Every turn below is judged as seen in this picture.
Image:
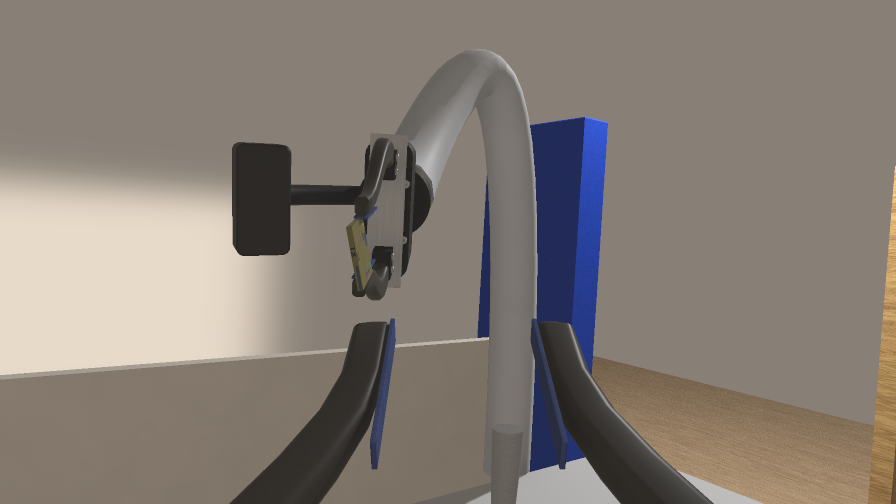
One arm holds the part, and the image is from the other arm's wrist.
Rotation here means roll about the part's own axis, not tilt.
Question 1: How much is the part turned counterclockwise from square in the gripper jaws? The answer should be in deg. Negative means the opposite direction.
12

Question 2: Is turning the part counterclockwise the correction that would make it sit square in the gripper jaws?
No
